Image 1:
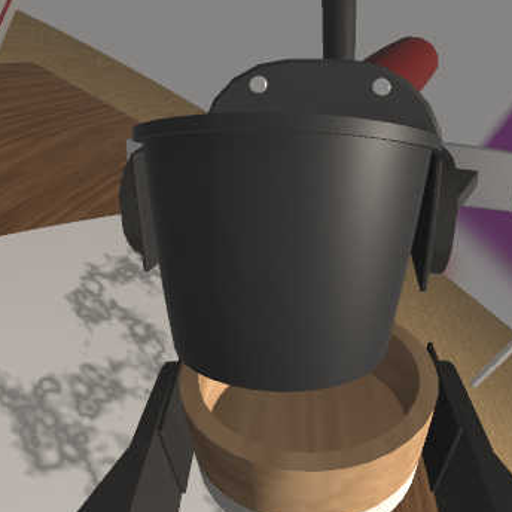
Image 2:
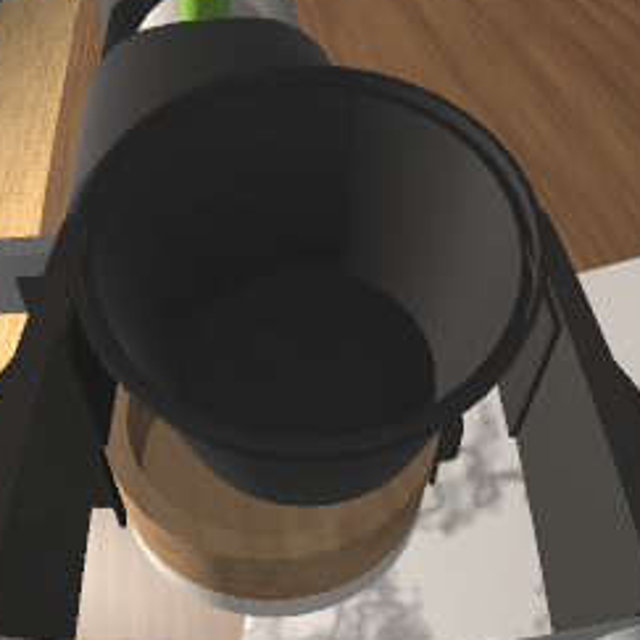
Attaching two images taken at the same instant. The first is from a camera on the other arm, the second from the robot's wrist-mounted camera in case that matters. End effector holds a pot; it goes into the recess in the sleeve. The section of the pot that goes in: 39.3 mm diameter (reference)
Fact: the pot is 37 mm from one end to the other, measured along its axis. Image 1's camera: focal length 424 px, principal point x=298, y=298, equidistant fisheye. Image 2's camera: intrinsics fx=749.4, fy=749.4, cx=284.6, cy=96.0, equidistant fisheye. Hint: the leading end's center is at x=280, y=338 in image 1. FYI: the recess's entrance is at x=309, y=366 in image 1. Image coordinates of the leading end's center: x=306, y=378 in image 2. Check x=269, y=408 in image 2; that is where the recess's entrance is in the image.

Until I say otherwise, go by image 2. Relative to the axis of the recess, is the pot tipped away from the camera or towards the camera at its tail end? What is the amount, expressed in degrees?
Towards, 12.4 deg

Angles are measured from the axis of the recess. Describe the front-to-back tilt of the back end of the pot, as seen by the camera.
Leaning toward the camera
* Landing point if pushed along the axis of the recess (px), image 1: x=281, y=365
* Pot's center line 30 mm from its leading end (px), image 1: x=285, y=173
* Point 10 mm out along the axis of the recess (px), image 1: x=310, y=323
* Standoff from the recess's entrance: 6.7 mm

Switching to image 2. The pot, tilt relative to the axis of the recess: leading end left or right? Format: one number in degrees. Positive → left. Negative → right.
-0.5

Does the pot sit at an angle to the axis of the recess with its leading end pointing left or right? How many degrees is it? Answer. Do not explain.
Right, 0.5 deg
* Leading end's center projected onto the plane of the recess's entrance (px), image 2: x=306, y=404
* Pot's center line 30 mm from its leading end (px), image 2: x=308, y=263

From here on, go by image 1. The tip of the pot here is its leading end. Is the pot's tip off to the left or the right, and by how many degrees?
The left, 2.5°

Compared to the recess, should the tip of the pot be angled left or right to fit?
Right.

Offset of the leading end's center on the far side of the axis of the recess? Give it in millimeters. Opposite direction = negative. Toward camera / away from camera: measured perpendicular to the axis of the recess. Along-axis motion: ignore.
+0.3
